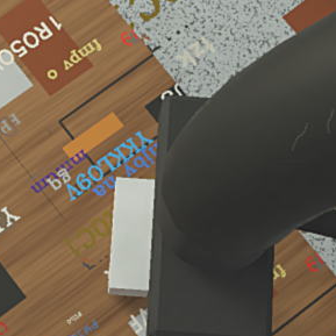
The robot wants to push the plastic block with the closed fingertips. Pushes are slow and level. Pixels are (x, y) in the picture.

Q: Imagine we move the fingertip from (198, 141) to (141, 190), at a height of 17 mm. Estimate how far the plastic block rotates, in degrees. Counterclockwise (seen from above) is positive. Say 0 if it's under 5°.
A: 9
